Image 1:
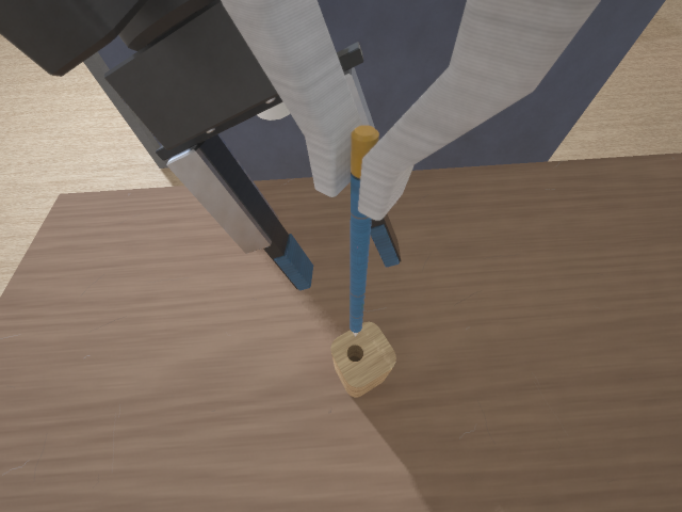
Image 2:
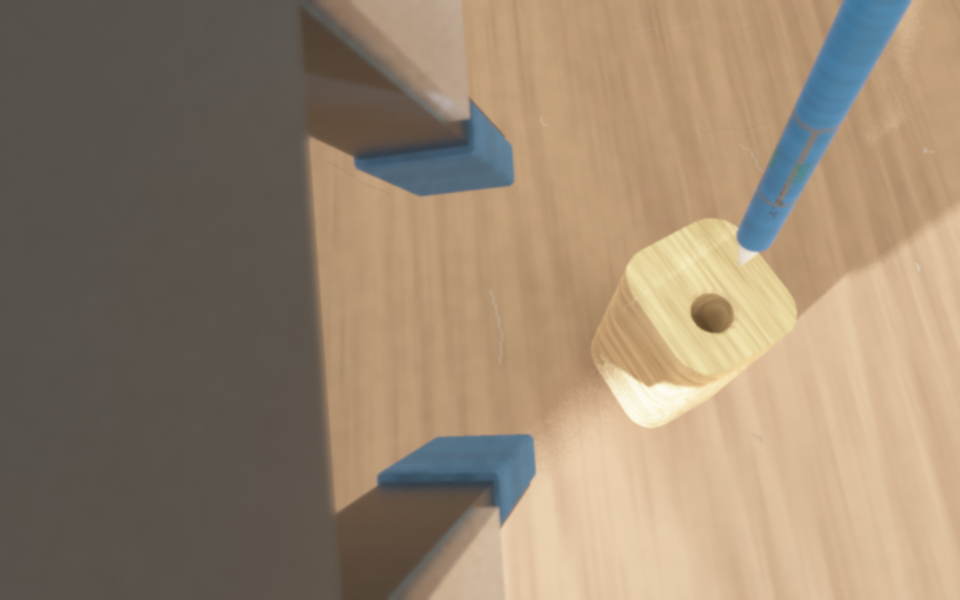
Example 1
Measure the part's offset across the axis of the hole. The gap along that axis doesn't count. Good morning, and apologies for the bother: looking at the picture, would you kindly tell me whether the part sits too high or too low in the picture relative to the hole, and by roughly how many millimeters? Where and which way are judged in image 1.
Too high, by 3.4 mm
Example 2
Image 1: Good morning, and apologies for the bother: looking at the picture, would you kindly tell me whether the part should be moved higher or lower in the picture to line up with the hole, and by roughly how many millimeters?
Lower, by 3.4 mm
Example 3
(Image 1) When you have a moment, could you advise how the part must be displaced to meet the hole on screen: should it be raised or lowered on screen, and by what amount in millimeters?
Lowered, 3.4 mm
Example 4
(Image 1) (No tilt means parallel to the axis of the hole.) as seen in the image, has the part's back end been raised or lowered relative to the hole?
it's been raised.
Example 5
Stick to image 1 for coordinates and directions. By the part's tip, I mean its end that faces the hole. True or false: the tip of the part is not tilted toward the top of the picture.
True
